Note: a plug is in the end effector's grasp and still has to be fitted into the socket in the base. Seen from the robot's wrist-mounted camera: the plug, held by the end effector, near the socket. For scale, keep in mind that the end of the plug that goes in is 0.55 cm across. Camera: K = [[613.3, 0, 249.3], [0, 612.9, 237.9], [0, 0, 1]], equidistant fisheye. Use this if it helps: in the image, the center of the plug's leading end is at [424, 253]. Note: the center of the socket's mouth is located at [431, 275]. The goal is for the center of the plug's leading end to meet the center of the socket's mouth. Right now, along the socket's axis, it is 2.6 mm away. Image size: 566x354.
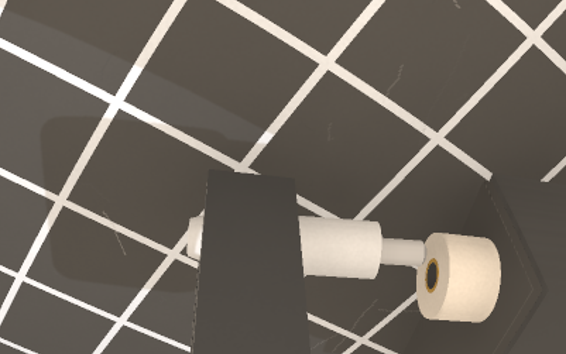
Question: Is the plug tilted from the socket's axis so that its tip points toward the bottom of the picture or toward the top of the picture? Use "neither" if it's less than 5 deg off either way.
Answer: neither
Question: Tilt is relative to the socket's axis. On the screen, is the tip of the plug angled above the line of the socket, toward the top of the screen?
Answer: Yes
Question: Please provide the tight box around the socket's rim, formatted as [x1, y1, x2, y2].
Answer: [426, 262, 437, 289]
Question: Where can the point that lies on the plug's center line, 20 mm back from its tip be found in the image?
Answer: [332, 247]
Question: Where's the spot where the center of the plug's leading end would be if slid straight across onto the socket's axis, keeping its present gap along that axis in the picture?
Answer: [420, 274]
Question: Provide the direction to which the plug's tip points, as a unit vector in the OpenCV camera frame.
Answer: [1.00, 0.07, 0.02]
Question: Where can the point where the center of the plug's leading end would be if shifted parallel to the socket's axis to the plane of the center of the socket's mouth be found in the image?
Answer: [435, 255]
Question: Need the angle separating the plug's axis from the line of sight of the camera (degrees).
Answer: 72
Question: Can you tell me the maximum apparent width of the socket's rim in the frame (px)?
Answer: 27
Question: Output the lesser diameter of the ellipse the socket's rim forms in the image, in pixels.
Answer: 10
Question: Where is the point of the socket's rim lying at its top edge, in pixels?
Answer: [433, 262]
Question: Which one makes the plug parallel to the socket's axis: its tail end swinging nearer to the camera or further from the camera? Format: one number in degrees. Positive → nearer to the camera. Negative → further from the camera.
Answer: 4
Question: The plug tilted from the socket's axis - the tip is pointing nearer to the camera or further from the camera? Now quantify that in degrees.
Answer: 4 deg nearer
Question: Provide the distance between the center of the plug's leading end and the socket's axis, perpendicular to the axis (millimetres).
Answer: 4.6
